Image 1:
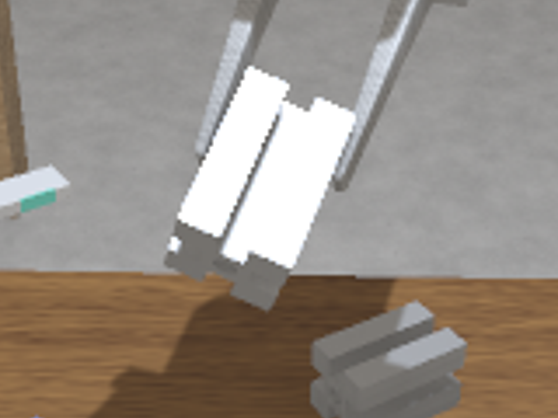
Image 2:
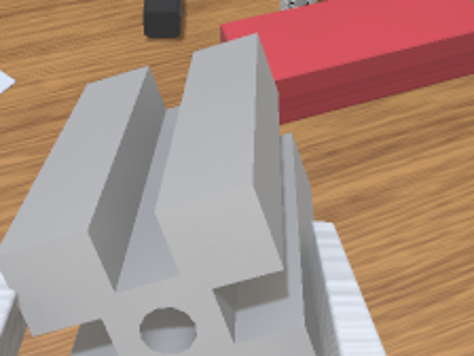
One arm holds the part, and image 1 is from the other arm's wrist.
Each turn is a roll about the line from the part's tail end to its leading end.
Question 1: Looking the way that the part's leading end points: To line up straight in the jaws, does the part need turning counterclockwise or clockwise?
clockwise
